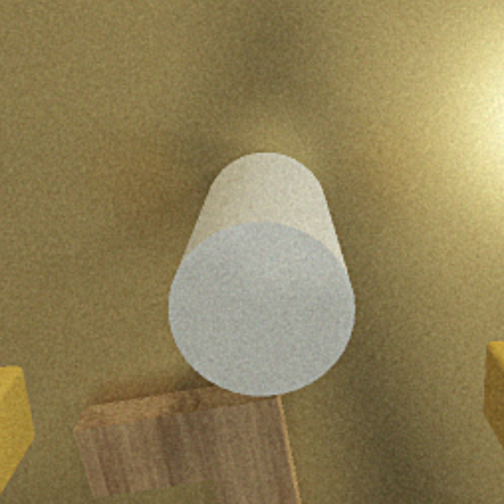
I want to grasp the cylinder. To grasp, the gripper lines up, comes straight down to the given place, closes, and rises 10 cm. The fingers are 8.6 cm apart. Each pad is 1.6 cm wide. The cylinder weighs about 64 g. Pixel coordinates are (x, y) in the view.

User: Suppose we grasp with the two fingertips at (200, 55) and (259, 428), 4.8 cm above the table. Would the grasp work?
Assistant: Yes
